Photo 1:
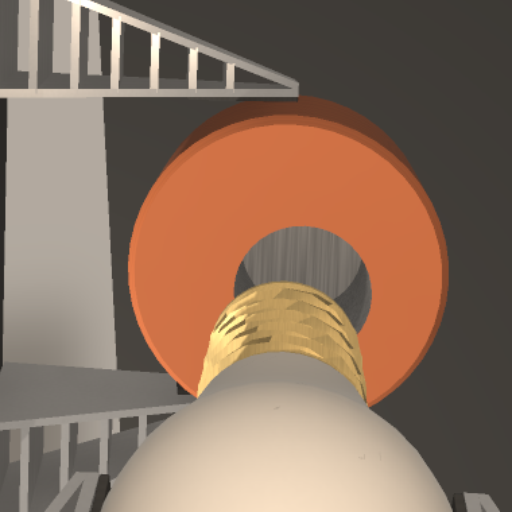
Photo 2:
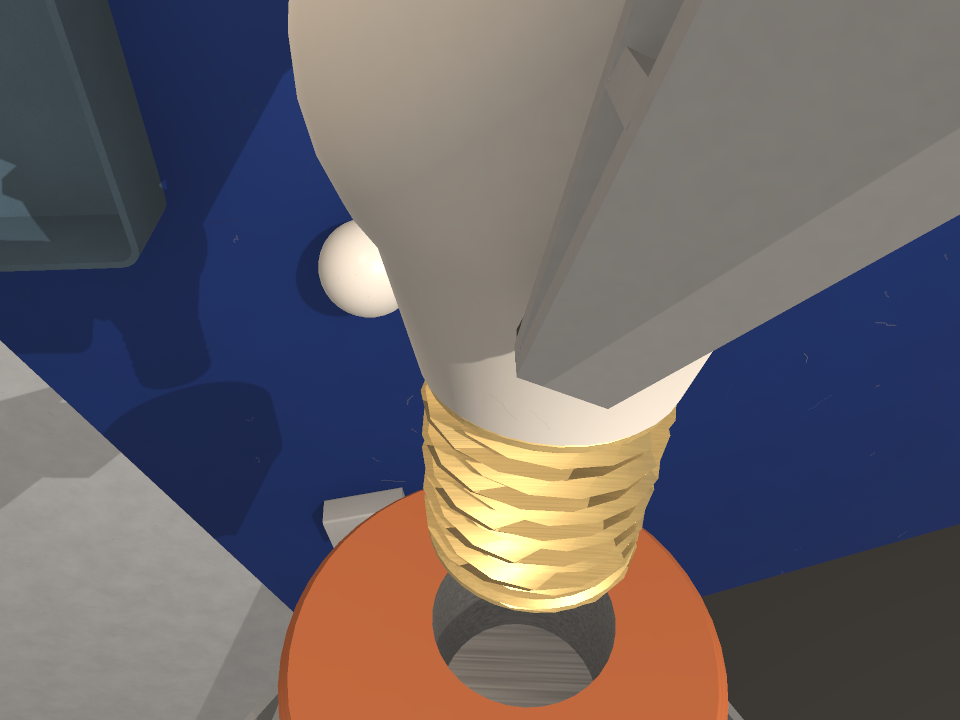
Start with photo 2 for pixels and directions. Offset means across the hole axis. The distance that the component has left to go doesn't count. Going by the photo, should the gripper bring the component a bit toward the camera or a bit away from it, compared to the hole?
A bit away from the camera, 3.3 mm.
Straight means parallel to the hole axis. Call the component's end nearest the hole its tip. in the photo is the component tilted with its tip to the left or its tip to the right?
left
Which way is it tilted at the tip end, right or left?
left
